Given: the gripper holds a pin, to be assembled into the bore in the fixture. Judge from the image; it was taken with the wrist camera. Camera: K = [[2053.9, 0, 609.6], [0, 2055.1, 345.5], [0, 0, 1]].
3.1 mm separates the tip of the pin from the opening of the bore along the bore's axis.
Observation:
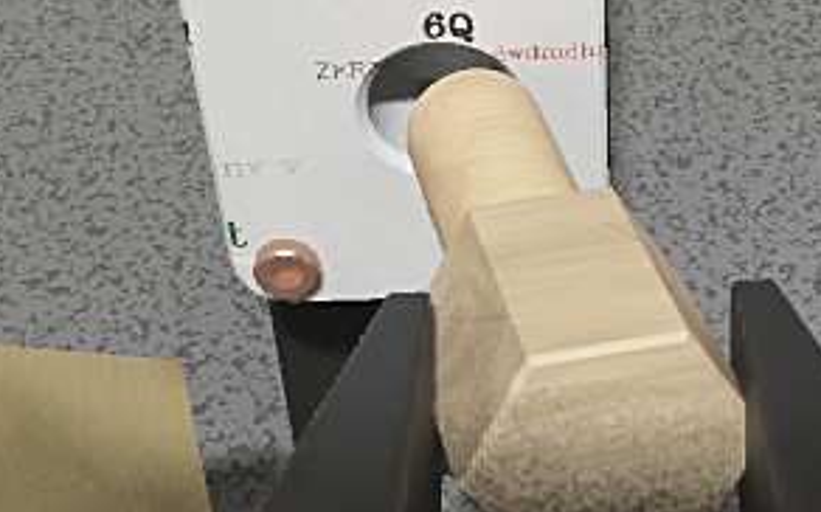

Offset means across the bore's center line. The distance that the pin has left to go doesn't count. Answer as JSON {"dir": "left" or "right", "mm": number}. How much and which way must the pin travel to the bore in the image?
{"dir": "left", "mm": 2.9}

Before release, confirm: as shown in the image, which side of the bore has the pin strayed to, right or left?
Right

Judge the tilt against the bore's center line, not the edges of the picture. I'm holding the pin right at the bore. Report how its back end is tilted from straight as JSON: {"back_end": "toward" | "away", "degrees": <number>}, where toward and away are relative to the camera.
{"back_end": "toward", "degrees": 14}

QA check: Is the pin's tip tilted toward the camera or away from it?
The tip is tilted 14° away from the camera.

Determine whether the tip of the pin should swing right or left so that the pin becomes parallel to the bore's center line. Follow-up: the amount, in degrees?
right, 11°

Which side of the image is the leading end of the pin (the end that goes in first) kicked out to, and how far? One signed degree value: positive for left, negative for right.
11°
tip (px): (474, 133)
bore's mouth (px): (441, 112)
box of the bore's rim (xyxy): [366, 50, 516, 170]
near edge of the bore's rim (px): (443, 50)
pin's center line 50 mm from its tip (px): (605, 440)
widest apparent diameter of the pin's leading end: 138 px
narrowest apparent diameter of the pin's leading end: 123 px
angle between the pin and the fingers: 12°
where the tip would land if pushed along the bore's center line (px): (474, 111)
